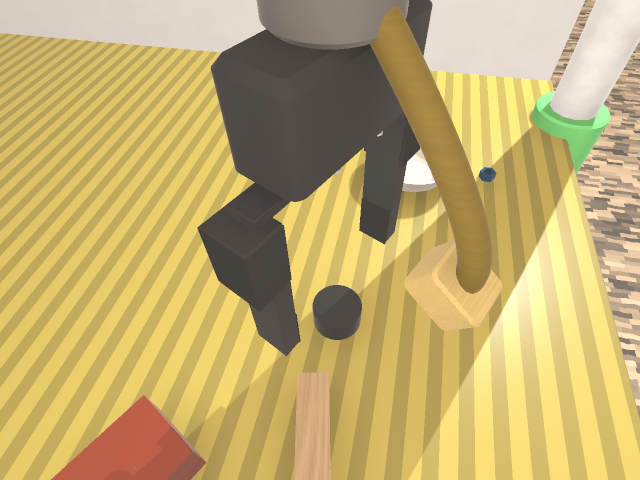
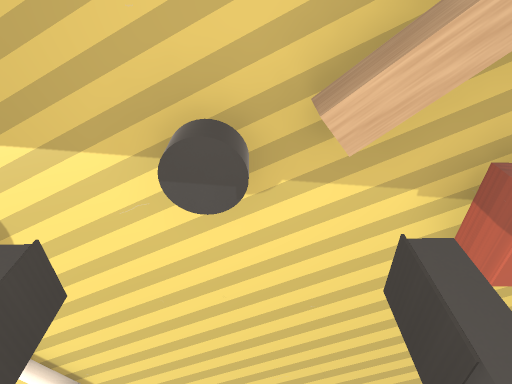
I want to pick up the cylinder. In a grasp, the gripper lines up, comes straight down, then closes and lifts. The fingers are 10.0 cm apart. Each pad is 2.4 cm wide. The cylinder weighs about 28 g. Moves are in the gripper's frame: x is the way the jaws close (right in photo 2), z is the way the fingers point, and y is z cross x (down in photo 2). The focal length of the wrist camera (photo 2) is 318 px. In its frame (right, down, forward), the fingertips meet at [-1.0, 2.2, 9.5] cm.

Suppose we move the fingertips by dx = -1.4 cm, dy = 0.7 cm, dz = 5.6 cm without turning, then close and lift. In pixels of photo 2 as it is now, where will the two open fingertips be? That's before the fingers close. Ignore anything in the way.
[92, 188] and [311, 185]

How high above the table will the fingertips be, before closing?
2.7 cm

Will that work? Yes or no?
No

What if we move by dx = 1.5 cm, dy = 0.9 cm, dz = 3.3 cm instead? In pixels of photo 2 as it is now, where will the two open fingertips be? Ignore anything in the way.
[142, 222] and [392, 218]

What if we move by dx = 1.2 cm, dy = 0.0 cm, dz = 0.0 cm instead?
[93, 268] and [429, 263]
